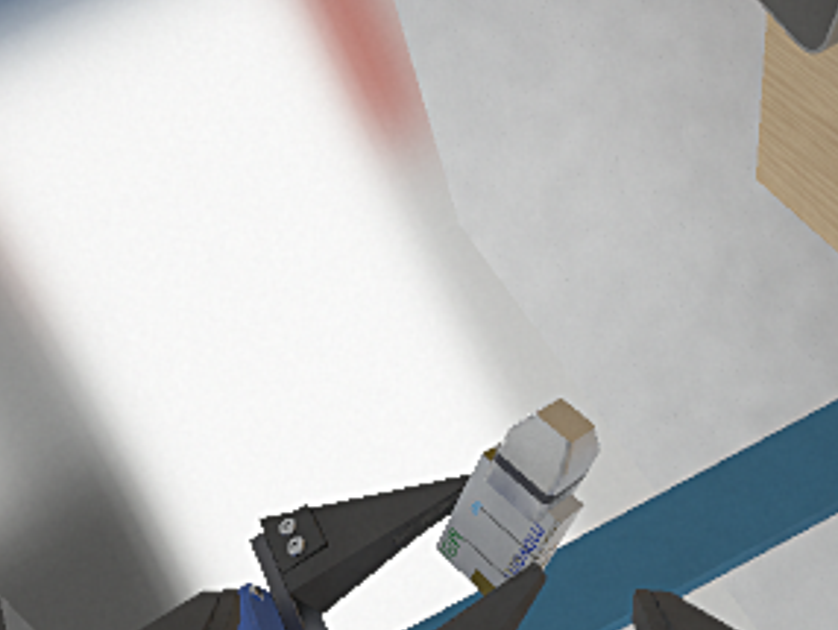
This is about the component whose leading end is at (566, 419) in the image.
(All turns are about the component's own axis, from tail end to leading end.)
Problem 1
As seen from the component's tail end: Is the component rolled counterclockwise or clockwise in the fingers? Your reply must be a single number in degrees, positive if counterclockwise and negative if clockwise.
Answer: -22
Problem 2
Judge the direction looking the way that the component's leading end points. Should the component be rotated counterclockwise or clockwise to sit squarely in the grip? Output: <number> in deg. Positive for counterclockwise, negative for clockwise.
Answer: 22
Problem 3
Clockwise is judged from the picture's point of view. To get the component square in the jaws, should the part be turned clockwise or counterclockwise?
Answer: Clockwise
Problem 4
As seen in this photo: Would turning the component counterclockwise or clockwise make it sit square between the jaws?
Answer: Clockwise
